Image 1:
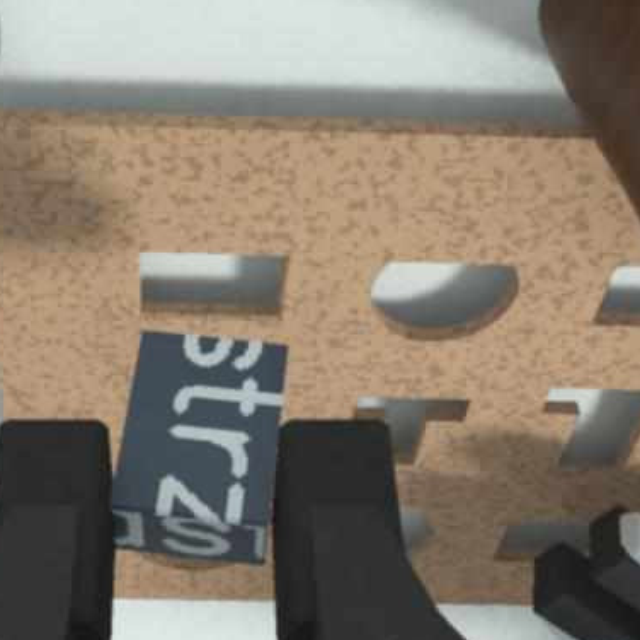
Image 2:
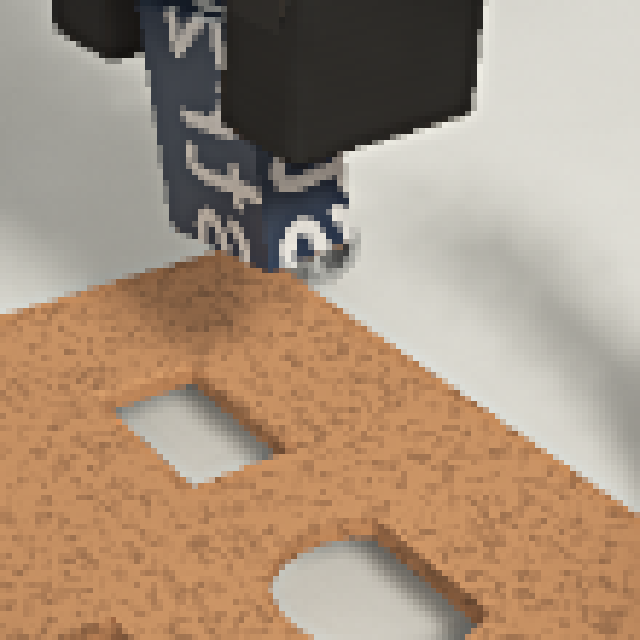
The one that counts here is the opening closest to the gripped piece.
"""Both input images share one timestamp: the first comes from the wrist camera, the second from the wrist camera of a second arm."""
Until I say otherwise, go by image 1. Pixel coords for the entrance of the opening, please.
(210, 288)
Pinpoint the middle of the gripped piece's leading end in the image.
(215, 360)
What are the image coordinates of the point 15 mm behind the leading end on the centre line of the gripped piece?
(197, 476)
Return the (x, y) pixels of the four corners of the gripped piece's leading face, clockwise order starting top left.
(142, 327), (288, 342), (284, 390), (146, 376)
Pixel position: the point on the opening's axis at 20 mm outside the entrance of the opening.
(212, 416)
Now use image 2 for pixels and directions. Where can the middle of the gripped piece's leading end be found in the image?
(259, 236)
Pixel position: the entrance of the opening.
(192, 419)
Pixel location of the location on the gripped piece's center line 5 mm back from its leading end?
(253, 186)
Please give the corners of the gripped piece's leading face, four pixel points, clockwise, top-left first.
(171, 230), (249, 200), (352, 242), (270, 277)
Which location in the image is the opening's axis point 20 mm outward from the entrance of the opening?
(192, 232)
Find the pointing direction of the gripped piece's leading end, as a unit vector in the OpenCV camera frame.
[0.15, 0.87, 0.47]
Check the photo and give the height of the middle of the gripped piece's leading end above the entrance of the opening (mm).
18 mm
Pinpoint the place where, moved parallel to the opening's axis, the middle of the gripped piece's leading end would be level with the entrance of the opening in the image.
(255, 398)
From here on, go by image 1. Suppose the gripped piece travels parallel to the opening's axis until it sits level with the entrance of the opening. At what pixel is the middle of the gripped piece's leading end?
(213, 246)
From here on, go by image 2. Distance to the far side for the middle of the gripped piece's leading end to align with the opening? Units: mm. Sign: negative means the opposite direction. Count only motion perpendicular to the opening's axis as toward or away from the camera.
-4
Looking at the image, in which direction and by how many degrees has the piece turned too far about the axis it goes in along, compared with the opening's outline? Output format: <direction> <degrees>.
counterclockwise 2
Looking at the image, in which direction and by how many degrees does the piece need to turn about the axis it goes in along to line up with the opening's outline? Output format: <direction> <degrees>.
clockwise 2
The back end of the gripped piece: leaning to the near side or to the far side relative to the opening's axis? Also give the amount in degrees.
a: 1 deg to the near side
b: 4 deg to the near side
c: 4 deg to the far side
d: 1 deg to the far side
c
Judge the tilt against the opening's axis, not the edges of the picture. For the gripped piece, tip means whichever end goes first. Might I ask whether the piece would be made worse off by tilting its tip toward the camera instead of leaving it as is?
Yes
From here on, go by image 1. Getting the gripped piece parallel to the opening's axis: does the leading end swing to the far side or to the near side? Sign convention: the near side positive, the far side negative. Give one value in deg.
-4
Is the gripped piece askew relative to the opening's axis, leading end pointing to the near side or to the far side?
near side
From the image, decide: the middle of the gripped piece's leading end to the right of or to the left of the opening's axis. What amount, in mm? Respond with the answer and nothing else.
0 mm
